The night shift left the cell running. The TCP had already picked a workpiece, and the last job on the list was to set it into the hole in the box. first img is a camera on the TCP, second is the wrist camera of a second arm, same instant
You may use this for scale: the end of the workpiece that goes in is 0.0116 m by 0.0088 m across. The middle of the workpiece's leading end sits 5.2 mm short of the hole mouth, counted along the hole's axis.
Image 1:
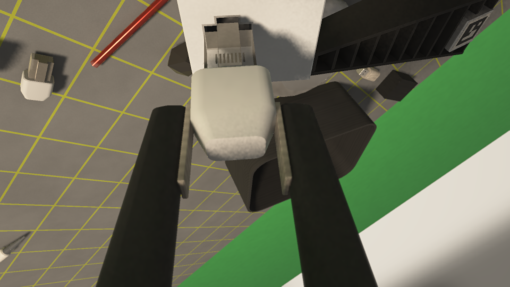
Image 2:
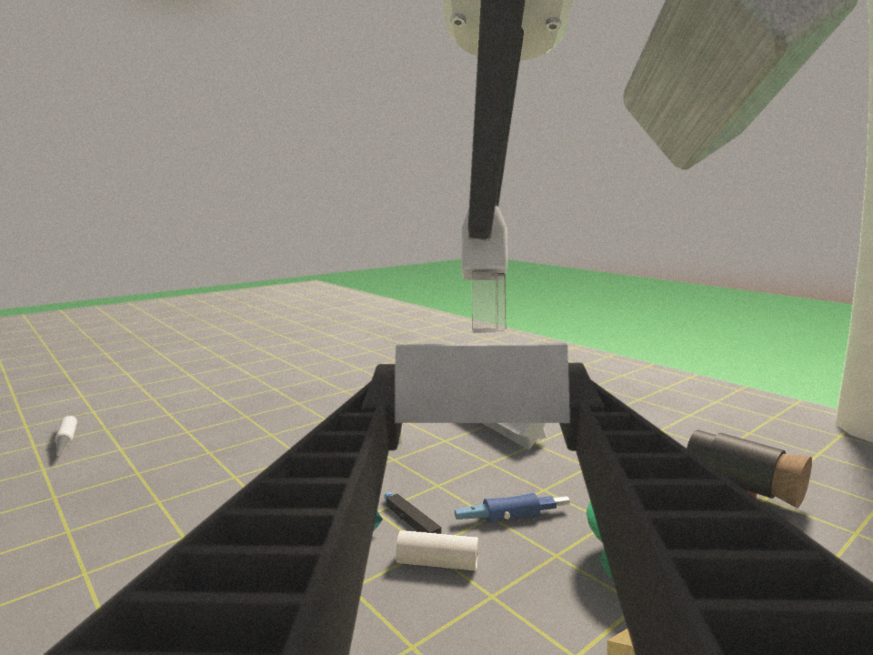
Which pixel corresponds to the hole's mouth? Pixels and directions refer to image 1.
(228,36)

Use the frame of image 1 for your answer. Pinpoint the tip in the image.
(228,41)

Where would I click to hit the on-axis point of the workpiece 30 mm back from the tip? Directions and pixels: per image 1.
(235,140)

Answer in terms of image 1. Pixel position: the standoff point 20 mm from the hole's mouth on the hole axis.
(232,92)

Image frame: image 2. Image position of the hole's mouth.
(475,350)

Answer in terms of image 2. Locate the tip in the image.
(484,330)

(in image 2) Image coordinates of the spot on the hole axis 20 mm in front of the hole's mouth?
(474,275)

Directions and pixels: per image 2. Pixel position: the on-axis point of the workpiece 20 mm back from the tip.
(483,256)

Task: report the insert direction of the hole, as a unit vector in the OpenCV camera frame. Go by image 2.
[0.01, 0.99, -0.10]

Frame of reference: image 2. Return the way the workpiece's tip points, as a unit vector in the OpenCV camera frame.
[0.01, 0.99, -0.10]

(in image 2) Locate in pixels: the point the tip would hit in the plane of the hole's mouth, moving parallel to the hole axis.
(485,350)

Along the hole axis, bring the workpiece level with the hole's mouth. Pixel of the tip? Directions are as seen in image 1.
(228,28)

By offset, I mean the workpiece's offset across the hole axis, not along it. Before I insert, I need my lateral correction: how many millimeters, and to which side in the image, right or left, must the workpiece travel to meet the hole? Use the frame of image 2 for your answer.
2.5 mm, left

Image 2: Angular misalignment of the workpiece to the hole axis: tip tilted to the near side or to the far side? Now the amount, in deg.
0 degrees

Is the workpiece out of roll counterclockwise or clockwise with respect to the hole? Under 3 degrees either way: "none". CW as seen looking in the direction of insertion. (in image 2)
none
